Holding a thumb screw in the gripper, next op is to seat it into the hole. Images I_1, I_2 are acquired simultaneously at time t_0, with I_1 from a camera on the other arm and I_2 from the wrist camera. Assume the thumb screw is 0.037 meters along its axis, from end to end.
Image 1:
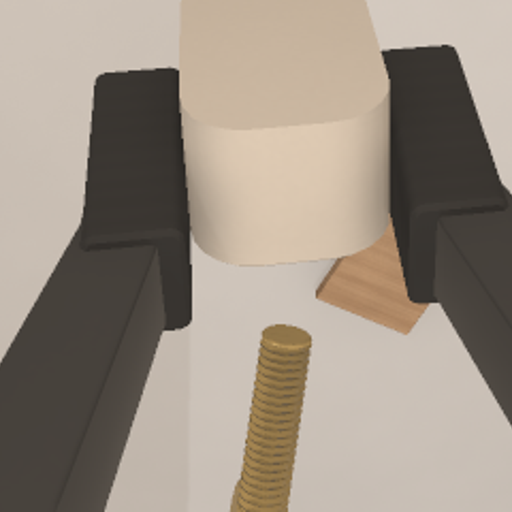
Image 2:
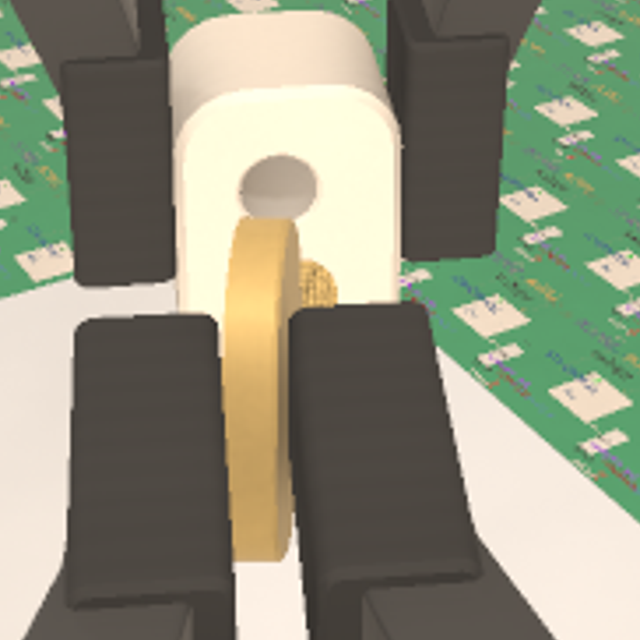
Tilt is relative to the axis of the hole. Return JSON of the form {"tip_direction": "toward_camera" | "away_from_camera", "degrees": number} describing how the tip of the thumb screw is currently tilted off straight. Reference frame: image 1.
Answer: {"tip_direction": "away_from_camera", "degrees": 20.5}

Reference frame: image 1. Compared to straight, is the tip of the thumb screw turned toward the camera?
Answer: No

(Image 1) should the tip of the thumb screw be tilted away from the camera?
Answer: no

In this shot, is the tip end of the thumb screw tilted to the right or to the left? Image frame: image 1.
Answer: It's tilted to the right.

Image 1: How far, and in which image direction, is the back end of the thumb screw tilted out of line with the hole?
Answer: 11.0° to the left

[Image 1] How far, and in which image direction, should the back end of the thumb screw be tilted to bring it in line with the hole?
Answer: 11.0° to the right
